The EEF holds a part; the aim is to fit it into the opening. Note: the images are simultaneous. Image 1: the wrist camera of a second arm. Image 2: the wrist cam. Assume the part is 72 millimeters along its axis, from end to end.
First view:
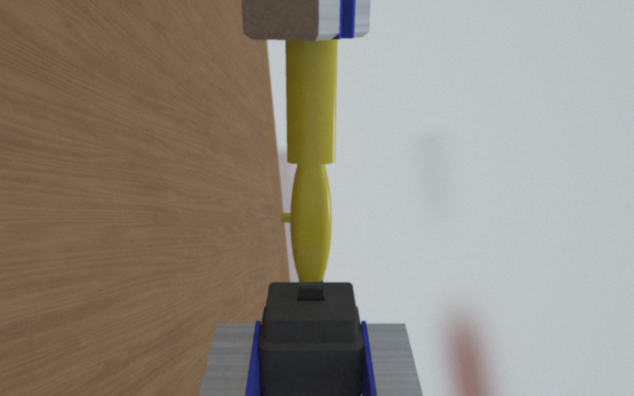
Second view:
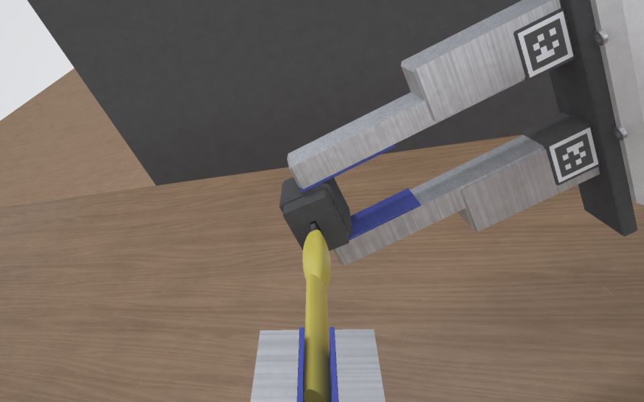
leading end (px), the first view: (310, 296)
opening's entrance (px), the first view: (310, 298)
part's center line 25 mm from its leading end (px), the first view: (311, 192)
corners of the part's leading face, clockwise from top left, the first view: (298, 294), (323, 294), (323, 297), (298, 297)
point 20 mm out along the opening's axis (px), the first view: (310, 217)
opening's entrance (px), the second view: (316, 228)
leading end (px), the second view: (316, 229)
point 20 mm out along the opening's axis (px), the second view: (316, 262)
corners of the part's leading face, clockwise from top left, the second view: (311, 224), (314, 222), (321, 235), (318, 236)
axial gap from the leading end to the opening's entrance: 0.7 mm
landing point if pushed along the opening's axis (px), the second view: (316, 228)
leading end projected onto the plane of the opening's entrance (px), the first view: (310, 298)
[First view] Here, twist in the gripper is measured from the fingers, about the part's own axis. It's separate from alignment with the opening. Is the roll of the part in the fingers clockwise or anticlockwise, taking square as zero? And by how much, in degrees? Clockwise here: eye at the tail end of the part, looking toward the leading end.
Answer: 24.8° anticlockwise
